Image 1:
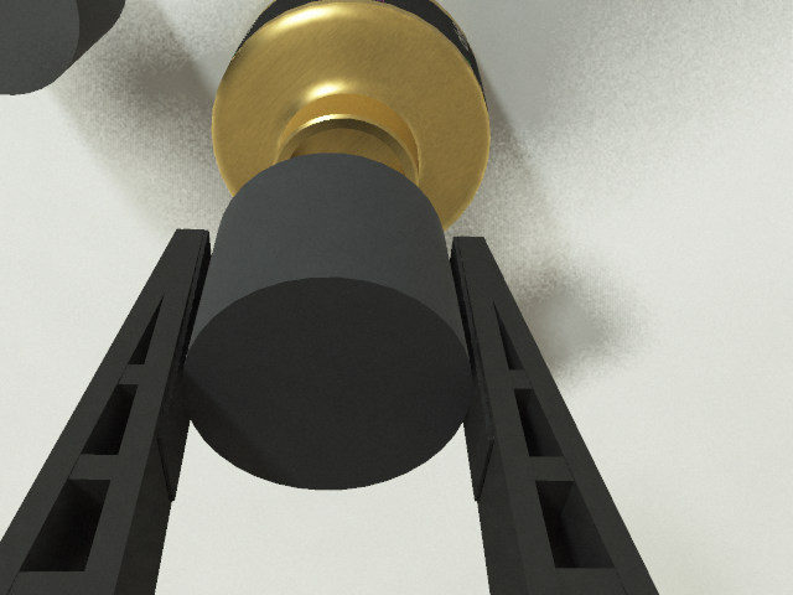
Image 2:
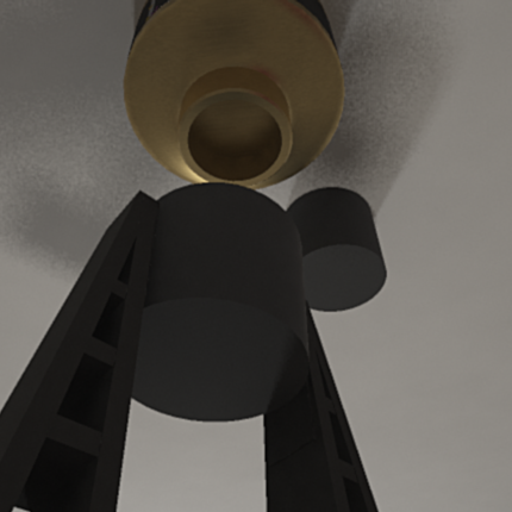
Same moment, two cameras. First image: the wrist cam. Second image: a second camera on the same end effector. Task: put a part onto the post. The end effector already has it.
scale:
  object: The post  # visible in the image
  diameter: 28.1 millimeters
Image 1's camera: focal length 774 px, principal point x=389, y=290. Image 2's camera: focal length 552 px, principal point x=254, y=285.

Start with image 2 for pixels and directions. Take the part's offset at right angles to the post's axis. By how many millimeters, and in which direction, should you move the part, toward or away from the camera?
4.0 mm toward the camera
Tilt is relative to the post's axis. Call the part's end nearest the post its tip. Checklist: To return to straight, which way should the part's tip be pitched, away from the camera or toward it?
The tip should be pitched 3.1° toward the camera.
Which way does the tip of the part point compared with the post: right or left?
Right
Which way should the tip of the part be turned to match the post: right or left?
Left
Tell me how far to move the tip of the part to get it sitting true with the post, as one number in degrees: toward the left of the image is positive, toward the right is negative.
2.6°
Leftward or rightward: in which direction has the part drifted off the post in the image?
Leftward
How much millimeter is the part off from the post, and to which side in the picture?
3.4 mm to the left
